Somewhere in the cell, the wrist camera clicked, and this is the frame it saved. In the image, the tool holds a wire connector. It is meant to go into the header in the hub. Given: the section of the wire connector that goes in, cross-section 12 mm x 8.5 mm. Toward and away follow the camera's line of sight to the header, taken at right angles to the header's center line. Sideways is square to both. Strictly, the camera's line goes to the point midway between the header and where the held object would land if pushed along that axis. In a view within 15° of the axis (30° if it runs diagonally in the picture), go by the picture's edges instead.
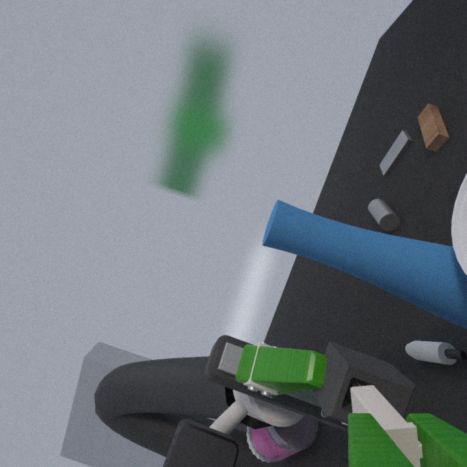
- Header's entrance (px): [357, 396]
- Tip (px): [363, 402]
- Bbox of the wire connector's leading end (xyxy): [349, 384, 377, 421]
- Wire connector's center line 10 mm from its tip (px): [377, 421]
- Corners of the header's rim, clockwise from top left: [351, 376], [374, 384], [363, 416], [340, 408]
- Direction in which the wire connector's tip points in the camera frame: [0.00, 0.02, 1.00]
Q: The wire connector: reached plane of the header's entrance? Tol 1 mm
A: No
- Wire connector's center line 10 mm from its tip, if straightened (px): [377, 421]
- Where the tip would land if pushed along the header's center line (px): [353, 389]
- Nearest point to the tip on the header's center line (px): [368, 411]
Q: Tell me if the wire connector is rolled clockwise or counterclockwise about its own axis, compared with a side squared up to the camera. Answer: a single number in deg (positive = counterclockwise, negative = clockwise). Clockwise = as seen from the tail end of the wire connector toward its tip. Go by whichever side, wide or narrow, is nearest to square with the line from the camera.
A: -32
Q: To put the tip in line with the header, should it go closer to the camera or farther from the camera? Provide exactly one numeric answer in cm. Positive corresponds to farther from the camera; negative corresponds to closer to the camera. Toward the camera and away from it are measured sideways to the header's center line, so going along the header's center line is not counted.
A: 0.32
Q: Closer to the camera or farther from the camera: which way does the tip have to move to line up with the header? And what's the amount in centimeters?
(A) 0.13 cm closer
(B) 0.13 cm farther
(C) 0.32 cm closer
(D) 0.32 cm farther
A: D
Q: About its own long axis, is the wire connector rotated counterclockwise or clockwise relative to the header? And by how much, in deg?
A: Counterclockwise, 25 degrees
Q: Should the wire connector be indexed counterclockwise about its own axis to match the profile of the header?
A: No
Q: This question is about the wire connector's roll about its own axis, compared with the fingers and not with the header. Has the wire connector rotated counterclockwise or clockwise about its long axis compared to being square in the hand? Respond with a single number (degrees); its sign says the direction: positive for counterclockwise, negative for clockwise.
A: 5
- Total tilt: 0 degrees
